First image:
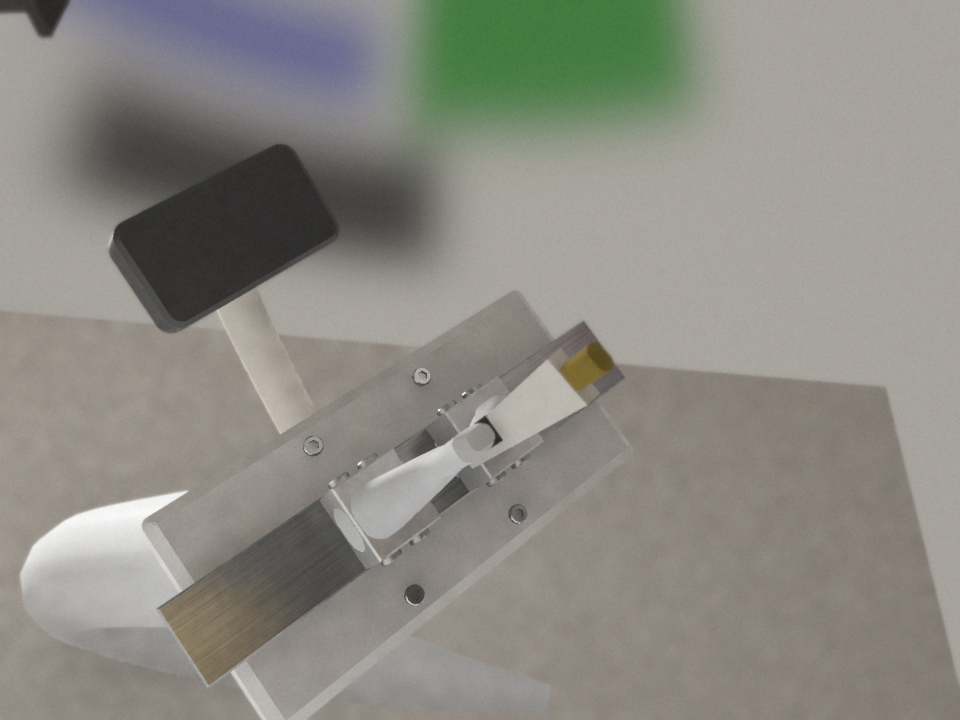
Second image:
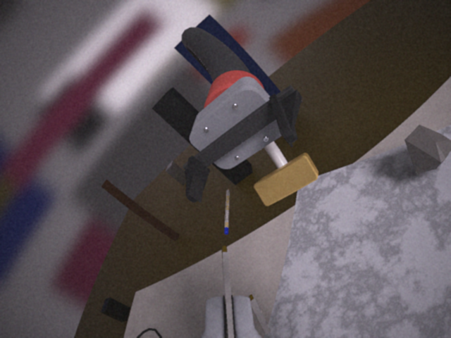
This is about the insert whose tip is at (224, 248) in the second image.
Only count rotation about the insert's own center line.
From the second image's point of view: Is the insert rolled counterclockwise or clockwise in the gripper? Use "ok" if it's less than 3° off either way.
clockwise

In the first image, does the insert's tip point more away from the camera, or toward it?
toward

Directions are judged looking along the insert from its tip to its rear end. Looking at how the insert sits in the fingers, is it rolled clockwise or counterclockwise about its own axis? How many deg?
6° counterclockwise
